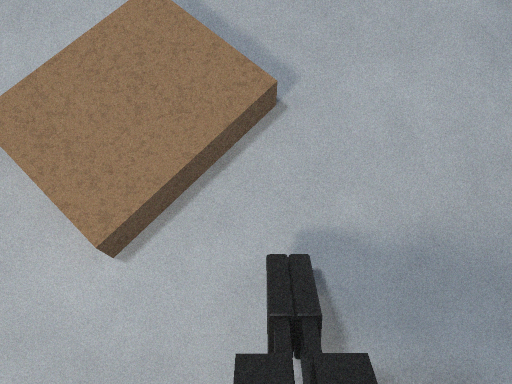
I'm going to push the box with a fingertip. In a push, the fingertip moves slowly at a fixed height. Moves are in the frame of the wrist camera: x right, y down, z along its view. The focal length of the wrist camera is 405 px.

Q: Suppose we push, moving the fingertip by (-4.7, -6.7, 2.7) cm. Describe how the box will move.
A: It slides, and turns counterclockwise by about 10° (seen from above).

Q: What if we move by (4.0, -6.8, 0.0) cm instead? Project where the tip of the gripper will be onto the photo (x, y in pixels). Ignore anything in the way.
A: (383, 107)
